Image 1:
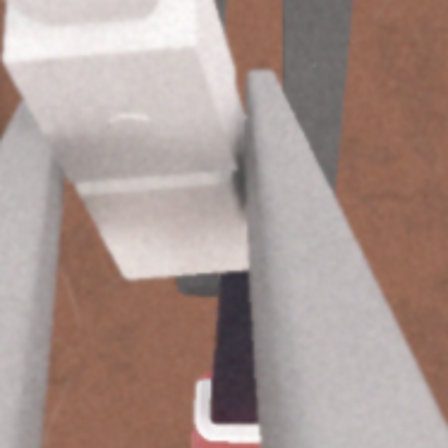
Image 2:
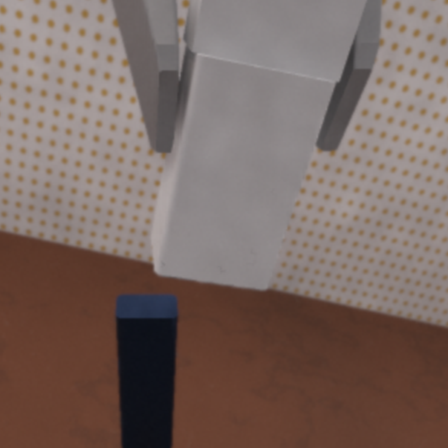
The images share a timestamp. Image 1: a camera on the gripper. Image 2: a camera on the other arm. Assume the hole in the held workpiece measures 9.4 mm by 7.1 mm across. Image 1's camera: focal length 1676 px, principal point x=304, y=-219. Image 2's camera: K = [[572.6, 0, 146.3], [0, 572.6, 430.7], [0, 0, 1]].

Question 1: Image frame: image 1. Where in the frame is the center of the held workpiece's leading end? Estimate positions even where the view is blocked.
x=192, y=217
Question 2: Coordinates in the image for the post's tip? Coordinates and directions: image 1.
x=265, y=197
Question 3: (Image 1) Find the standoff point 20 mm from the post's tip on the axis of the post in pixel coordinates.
x=275, y=117
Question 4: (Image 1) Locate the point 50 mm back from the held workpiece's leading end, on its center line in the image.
x=105, y=9
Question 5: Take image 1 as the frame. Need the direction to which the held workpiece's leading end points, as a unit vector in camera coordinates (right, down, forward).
[0.10, 0.58, 0.81]
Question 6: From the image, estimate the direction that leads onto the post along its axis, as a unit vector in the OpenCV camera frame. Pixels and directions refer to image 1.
[-0.07, 0.62, 0.78]
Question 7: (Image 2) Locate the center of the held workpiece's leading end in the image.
x=206, y=263
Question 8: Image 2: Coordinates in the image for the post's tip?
x=146, y=305
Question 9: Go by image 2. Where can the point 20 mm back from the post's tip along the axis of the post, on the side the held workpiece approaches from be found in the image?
x=146, y=156
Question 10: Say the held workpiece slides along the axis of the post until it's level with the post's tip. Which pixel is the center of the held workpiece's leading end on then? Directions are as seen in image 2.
x=204, y=290
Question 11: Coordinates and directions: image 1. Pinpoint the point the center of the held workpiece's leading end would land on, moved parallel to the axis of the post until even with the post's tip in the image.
x=191, y=232
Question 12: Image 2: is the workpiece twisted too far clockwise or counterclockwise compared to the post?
counterclockwise
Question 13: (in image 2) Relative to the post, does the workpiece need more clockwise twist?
Yes.
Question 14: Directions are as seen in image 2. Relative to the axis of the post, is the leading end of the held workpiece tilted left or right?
left
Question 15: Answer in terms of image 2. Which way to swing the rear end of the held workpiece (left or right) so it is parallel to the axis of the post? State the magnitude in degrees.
left, 10°
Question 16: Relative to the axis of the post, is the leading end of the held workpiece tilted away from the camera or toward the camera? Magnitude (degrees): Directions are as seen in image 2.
toward, 4°
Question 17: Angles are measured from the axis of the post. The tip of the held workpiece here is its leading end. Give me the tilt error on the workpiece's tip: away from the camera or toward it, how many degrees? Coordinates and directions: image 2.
Toward the camera, 4°
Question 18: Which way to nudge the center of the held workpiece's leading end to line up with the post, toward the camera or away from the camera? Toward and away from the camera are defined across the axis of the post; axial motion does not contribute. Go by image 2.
toward
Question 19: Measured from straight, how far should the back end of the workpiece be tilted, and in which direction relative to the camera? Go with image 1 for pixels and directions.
4°, away from the camera
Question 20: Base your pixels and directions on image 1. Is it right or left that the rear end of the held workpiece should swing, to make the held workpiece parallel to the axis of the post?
right
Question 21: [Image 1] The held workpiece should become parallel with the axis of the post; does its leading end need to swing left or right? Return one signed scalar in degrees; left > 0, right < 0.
10
